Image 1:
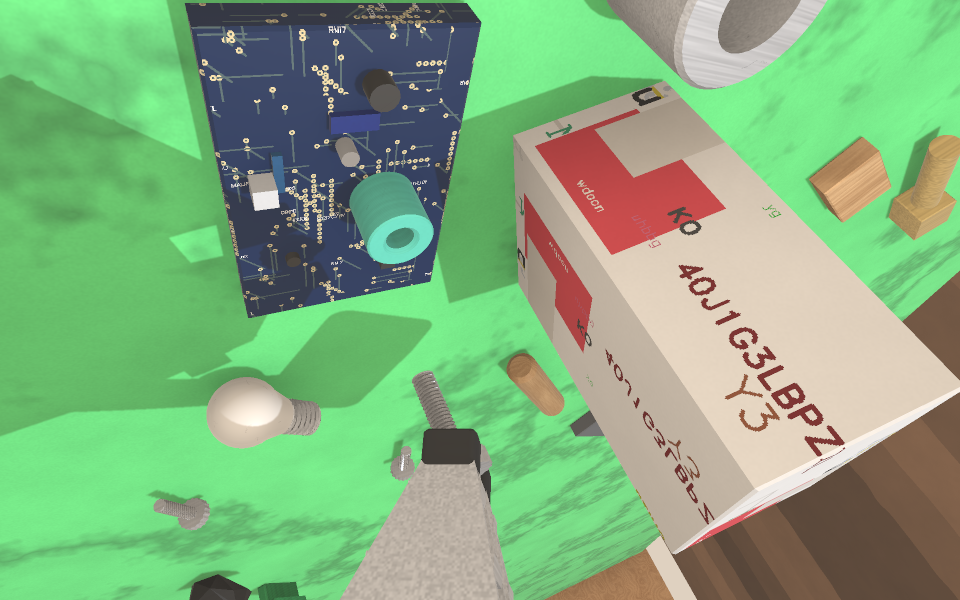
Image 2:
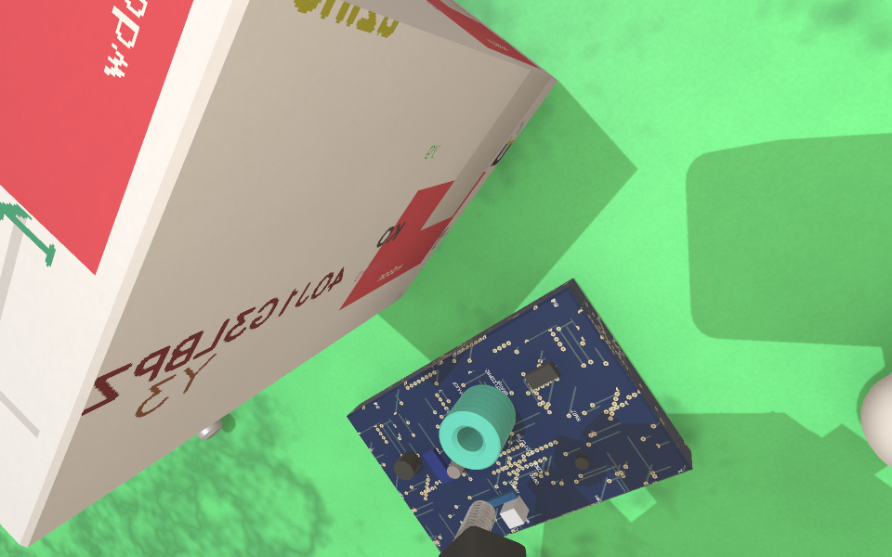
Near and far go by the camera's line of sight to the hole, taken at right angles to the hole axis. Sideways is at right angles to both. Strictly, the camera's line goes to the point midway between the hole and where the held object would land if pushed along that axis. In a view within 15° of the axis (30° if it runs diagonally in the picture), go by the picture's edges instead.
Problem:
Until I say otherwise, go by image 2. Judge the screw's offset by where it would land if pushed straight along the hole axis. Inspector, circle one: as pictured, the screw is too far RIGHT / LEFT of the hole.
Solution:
Right
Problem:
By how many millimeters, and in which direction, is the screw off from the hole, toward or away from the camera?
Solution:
9.4 mm toward the camera
